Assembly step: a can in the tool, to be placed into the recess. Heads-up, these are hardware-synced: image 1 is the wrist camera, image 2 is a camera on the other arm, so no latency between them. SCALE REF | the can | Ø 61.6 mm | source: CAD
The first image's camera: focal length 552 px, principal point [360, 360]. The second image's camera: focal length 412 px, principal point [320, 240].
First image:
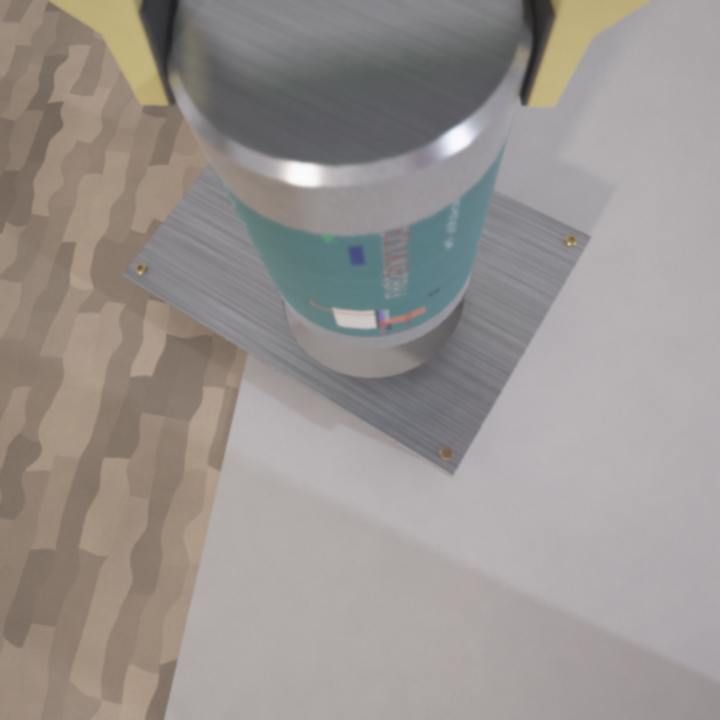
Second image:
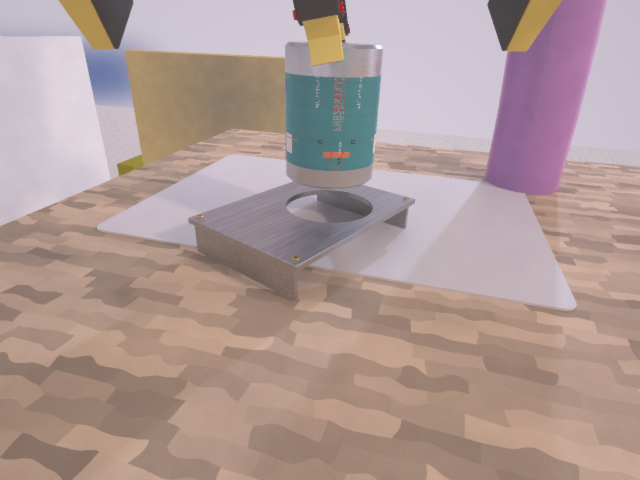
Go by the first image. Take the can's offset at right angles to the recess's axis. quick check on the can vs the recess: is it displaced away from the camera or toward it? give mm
away from the camera, 1 mm
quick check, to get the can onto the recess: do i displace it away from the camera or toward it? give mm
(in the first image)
toward the camera, 1 mm
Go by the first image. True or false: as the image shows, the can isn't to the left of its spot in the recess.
True
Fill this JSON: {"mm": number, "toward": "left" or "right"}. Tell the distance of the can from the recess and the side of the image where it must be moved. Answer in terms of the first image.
{"mm": 1, "toward": "left"}
